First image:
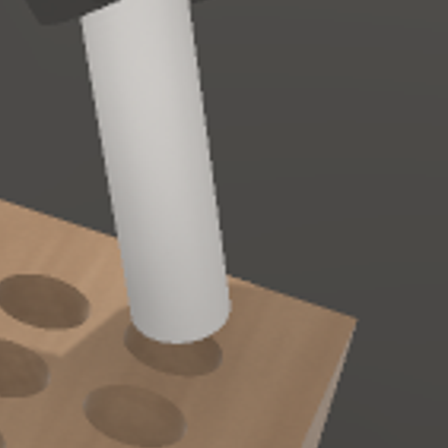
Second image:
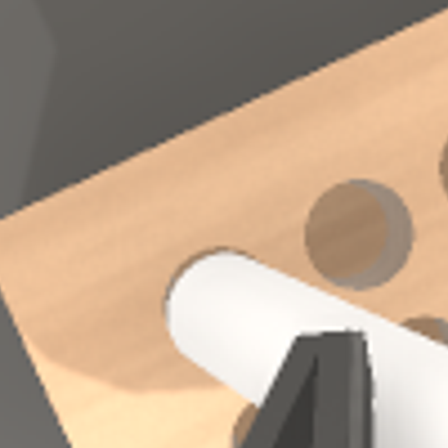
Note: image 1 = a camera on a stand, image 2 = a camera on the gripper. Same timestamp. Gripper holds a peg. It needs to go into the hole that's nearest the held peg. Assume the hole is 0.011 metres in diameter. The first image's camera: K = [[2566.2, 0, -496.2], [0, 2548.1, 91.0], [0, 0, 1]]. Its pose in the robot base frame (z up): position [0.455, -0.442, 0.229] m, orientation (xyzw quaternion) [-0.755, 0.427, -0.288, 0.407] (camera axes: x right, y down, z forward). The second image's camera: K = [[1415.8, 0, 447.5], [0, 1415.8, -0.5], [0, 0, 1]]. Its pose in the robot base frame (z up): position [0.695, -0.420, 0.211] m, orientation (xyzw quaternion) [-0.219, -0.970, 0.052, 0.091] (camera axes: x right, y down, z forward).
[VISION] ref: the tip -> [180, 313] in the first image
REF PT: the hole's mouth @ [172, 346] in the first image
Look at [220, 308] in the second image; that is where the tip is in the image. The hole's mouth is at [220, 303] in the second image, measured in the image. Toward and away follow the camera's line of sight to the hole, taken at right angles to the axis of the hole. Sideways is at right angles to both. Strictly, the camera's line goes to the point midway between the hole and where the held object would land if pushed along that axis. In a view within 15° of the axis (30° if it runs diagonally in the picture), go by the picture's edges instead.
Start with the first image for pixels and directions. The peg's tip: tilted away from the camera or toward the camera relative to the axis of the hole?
Away
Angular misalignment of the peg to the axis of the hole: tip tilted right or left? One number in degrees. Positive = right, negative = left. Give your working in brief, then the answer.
Tip at [180, 313]
30 mm back along its center line: [148, 102]
If it were straight, that would be at [244, 79]
The difference has a component of 85.5 px left
At about 9.97 px/mm, that's 85.5 / 9.97 = 8.6 mm
Its rear end leans asin(8.6 / 30) = 17° that way, so its tip points right
=> 17
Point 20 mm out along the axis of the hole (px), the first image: [213, 196]
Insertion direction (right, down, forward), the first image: [-0.09, 0.86, 0.50]
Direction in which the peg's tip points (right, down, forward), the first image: [0.26, 0.78, 0.57]
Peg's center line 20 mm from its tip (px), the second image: [301, 354]
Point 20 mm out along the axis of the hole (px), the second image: [219, 320]
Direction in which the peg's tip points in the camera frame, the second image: [-0.48, 0.00, 0.88]
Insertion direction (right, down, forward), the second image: [-0.15, 0.14, 0.98]
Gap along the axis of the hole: 4.4 mm
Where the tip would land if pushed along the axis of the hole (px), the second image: [220, 305]
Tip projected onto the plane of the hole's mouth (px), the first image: [172, 345]
